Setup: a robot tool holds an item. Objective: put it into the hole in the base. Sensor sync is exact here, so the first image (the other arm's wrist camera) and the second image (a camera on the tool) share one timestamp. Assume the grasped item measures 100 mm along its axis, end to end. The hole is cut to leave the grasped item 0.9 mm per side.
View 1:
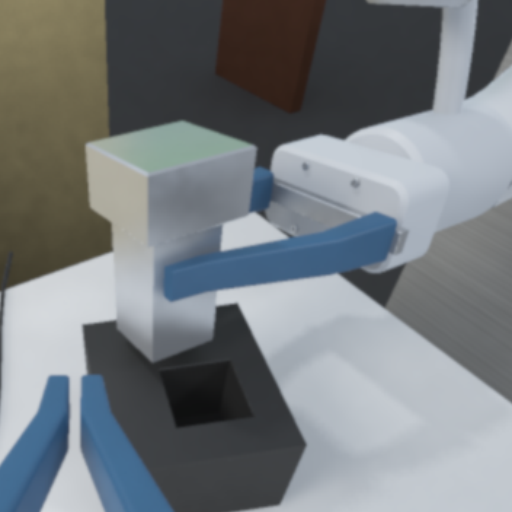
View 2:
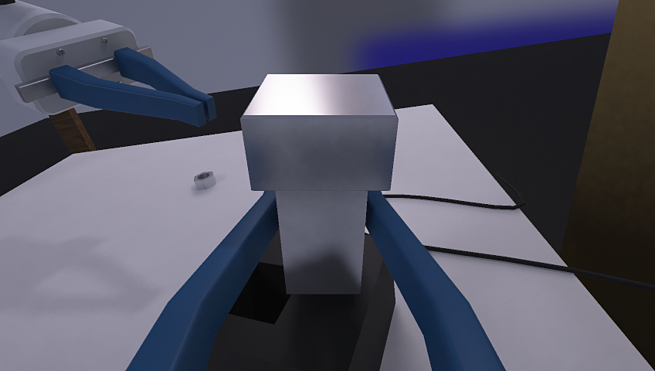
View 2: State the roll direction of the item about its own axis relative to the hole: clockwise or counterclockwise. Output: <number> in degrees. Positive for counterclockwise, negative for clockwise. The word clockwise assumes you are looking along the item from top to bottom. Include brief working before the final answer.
Across its bottom, its midline runs from [292, 267] to [355, 267]
Matched to the hole, that would run from [295, 259] to [354, 276]
So it's rolled about 20° counterclockwise
Answer: 20
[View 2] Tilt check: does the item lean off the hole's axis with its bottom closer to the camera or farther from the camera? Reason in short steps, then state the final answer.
Bottom at [324, 267]
50 mm back along its center line: [322, 194]
If it were straight, that would be at [307, 191]
The difference has a component of 5.8 px closer to the camera
At about 1.07 px/mm, that's 5.8 / 1.07 = 5.4 mm
Its top leans asin(5.4 / 50) = 6° that way, so its bottom points farther from the camera
Answer: Farther
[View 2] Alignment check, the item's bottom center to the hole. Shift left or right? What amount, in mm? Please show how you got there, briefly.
Bottom at [324, 267], hole at [260, 288]
Gap along the axis ≈ 9.4 mm
Pushed straight in, it lands at [326, 279]
Its miss has a component of 65.7 px right
Scale that way ≈ 1.77 px/mm
Offset = 65.7 / 1.77 = 37.1 mm
Answer: 37.1 mm left
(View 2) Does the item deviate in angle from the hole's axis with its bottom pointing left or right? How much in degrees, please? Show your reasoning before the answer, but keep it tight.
Bottom at [324, 267]
50 mm back along its center line: [322, 194]
If it were straight, that would be at [307, 191]
The difference has a component of 12.8 px right
At about 2.05 px/mm, that's 12.8 / 2.05 = 6.2 mm
Its top leans asin(6.2 / 50) = 7° that way, so its bottom points left
Answer: 7° left
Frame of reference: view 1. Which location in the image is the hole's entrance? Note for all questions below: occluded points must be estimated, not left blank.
[204, 391]
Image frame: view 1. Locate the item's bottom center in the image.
[163, 335]
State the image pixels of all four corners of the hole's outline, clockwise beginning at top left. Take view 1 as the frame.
[159, 369], [230, 359], [254, 416], [176, 427]
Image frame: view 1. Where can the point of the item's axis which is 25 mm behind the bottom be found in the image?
[164, 295]
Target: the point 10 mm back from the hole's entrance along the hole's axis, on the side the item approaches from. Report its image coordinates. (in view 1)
[206, 379]
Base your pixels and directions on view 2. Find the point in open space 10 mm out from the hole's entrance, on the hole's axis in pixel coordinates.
[256, 275]
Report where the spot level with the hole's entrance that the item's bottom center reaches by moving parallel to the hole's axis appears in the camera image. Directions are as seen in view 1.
[162, 347]
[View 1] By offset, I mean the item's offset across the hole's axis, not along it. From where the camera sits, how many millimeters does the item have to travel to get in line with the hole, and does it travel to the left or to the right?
24.9 mm, to the right
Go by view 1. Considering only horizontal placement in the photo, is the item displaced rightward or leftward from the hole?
It's displaced leftward.
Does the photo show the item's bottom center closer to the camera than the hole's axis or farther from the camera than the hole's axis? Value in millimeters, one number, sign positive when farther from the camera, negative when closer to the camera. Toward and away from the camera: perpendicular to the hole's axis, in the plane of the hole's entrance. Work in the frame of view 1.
29.6
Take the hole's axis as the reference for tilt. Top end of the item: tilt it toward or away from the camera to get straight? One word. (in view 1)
toward
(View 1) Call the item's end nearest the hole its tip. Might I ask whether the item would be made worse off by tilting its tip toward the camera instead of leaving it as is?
Yes
